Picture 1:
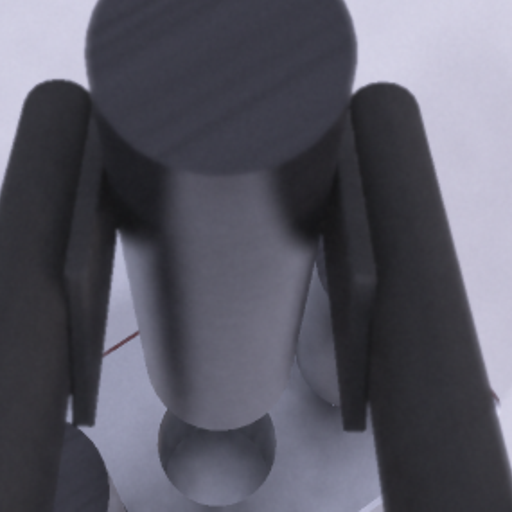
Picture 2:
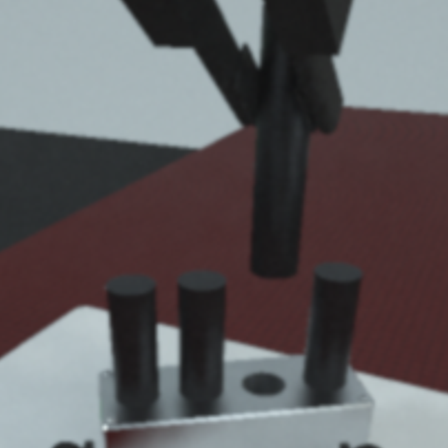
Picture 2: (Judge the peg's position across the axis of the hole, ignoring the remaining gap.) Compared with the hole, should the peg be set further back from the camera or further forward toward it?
Further forward

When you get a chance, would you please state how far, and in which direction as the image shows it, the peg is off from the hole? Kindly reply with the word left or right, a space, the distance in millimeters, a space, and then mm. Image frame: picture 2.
right 1.1 mm

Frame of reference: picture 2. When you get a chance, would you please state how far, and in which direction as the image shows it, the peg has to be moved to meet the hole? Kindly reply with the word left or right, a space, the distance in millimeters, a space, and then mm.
left 1.1 mm
